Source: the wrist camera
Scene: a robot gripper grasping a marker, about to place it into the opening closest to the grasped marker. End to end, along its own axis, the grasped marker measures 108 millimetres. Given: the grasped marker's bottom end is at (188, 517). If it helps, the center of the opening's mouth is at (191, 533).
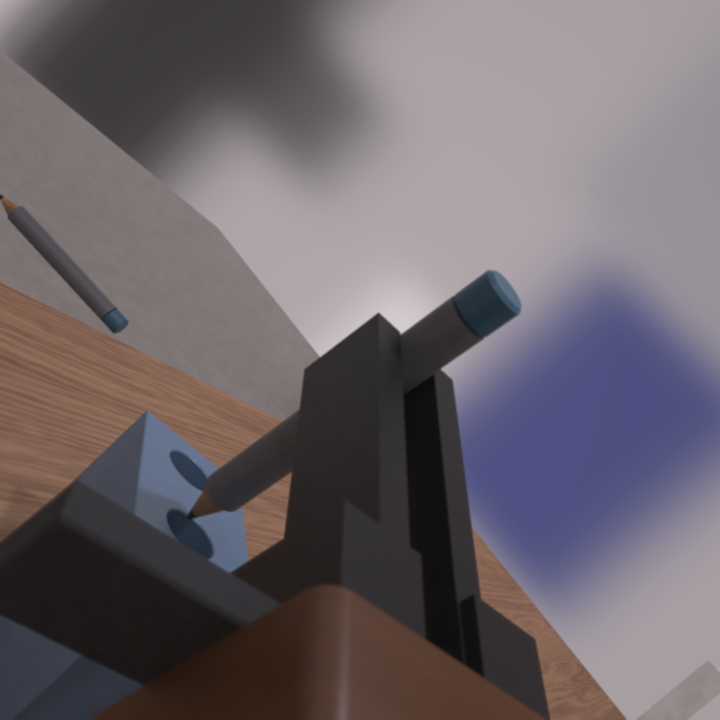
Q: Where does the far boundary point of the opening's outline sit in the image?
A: (199, 524)

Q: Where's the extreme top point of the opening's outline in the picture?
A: (169, 510)

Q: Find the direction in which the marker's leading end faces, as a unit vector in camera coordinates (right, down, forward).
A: [-0.73, 0.54, 0.42]

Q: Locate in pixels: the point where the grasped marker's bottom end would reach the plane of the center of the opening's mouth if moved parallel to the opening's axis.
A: (187, 518)

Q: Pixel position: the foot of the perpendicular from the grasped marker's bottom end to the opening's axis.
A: (191, 532)

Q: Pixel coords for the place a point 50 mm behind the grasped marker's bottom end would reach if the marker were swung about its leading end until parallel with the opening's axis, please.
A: (320, 394)

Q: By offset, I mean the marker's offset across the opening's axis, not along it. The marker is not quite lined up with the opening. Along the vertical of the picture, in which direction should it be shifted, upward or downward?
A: Downward

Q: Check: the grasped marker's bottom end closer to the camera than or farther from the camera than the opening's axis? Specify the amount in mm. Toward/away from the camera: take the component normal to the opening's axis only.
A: Farther, 5.1 mm

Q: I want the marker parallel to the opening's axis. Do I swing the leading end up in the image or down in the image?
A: Down

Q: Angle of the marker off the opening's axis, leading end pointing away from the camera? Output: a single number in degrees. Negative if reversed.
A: 19
